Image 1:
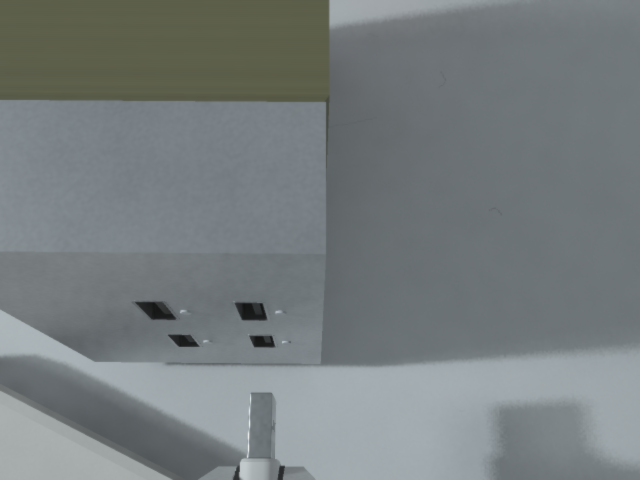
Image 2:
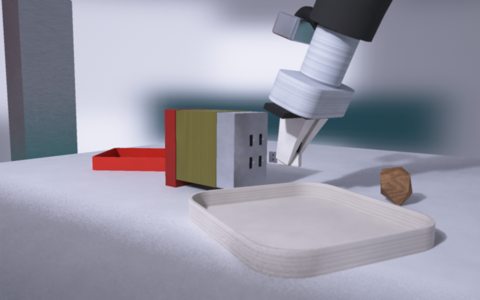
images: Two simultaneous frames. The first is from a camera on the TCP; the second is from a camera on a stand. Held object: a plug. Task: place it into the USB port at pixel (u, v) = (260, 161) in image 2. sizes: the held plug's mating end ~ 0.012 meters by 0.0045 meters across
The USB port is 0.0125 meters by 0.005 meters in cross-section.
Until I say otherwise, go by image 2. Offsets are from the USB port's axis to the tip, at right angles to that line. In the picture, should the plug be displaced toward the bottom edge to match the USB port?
Yes
